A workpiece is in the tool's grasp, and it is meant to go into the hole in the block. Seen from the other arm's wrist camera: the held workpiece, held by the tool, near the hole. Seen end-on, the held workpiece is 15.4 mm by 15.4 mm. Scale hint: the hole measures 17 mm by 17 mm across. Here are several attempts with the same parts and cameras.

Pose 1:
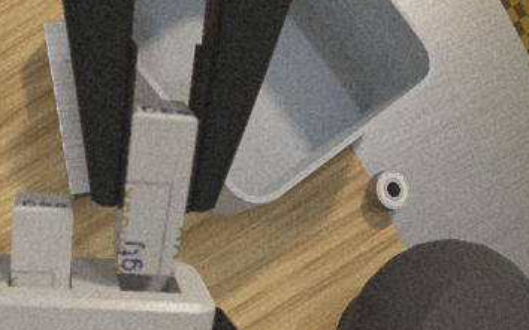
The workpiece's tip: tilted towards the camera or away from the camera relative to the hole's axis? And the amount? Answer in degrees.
away, 9°
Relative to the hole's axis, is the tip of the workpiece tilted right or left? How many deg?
left, 2°
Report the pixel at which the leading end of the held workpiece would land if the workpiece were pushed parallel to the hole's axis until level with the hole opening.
(140, 279)

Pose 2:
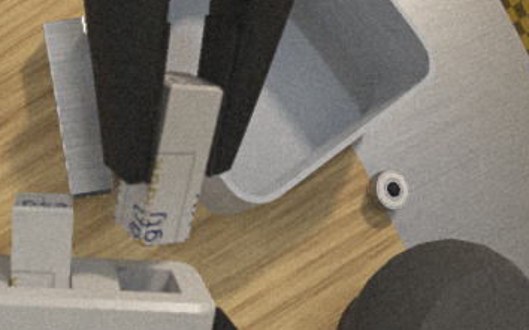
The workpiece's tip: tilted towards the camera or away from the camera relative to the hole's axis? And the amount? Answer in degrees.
away, 8°
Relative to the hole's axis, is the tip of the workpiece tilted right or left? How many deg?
left, 6°
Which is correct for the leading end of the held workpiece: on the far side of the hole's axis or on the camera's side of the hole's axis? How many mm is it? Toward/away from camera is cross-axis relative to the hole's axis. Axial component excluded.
far side, 3.9 mm
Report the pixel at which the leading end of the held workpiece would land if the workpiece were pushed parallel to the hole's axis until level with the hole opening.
(144, 274)

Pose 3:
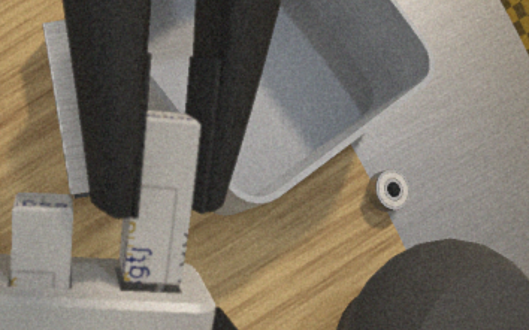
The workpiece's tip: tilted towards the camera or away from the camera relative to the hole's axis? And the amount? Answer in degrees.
0°
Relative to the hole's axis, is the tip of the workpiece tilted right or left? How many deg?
0°
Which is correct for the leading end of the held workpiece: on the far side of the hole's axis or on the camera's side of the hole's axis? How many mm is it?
camera's side, 0.1 mm
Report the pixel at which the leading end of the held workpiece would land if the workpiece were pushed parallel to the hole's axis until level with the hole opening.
(148, 280)

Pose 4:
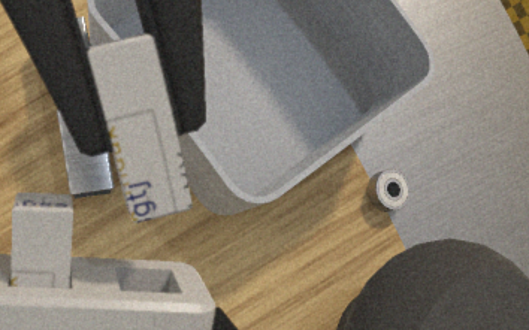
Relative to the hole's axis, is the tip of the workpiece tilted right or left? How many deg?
right, 18°
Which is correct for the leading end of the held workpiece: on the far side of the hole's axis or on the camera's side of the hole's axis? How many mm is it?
camera's side, 4.5 mm
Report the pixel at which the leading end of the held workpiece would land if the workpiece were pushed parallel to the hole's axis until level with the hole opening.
(149, 286)
